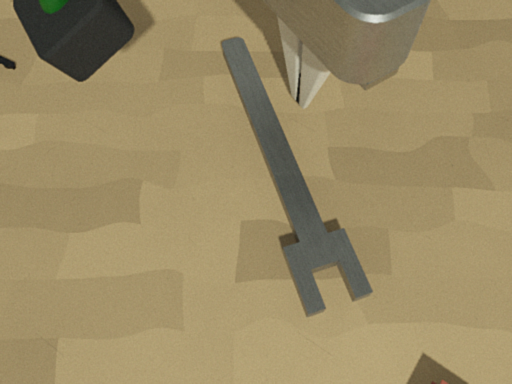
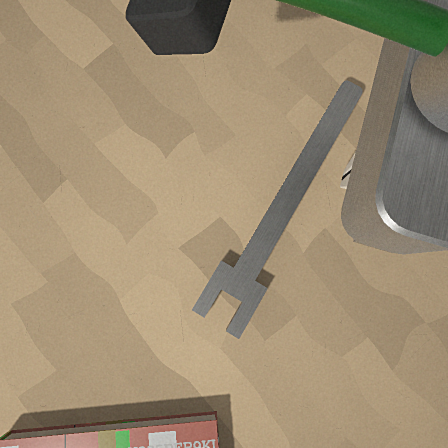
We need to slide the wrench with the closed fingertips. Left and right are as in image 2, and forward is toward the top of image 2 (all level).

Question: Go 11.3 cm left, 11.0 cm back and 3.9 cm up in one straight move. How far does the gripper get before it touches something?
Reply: All the way
